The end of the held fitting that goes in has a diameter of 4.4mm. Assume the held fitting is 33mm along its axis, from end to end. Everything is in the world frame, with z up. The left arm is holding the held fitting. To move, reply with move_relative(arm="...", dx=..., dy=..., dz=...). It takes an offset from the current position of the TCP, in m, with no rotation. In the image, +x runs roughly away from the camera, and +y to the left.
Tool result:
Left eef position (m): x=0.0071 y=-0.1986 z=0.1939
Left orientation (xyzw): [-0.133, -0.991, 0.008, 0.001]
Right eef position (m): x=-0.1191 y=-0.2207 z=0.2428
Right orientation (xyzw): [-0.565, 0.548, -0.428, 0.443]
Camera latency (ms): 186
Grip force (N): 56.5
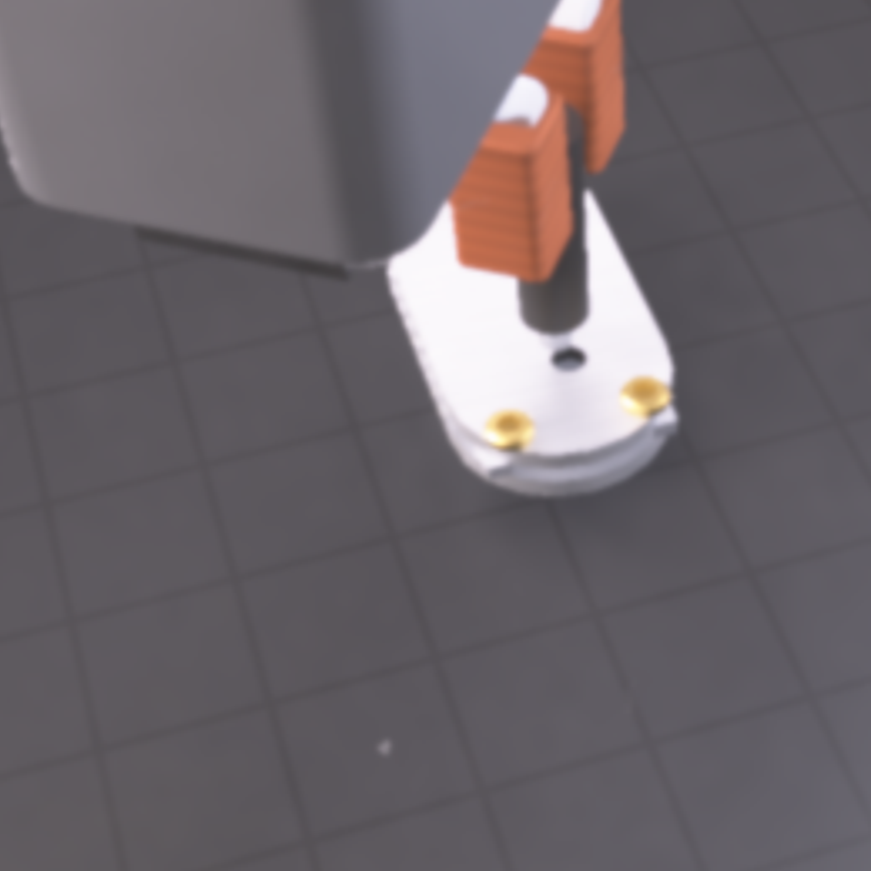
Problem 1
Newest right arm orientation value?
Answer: [-0.565, 0.548, -0.428, 0.443]

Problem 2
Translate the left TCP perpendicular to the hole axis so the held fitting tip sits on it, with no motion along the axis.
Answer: move_relative(arm="left", dx=-0.0009, dy=-0.0016, dz=0.0000)
